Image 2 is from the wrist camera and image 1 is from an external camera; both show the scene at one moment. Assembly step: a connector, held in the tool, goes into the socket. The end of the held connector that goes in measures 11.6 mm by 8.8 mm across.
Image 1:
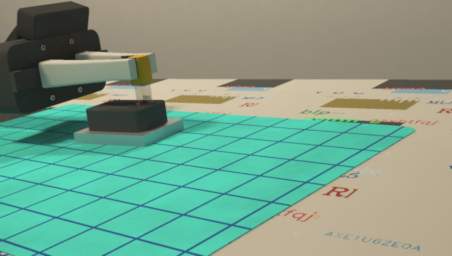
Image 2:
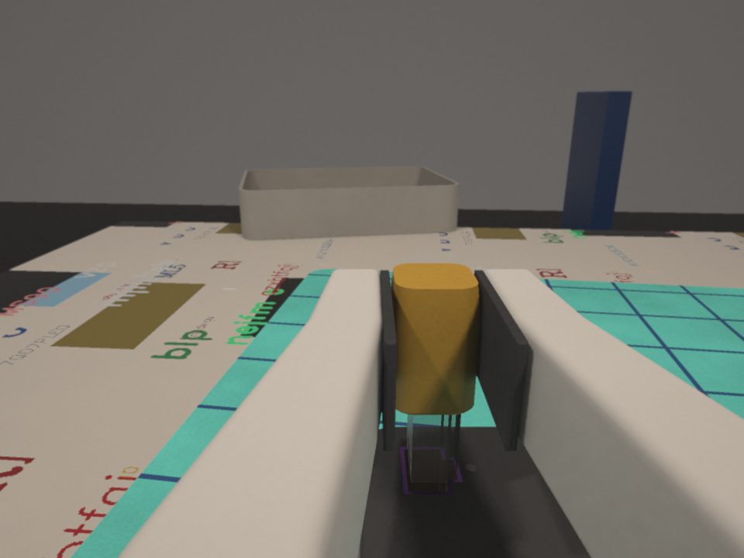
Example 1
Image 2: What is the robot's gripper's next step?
It's lined up and straight, so push it straight in.
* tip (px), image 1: [144, 101]
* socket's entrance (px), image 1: [145, 102]
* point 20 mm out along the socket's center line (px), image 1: [141, 78]
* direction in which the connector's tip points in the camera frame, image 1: [0.11, 0.97, 0.24]
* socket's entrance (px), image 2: [424, 469]
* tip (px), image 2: [426, 463]
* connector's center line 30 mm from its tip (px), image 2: [432, 315]
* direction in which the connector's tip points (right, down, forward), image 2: [0.00, 0.95, 0.32]
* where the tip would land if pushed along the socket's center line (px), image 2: [425, 469]
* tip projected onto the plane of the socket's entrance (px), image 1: [144, 102]
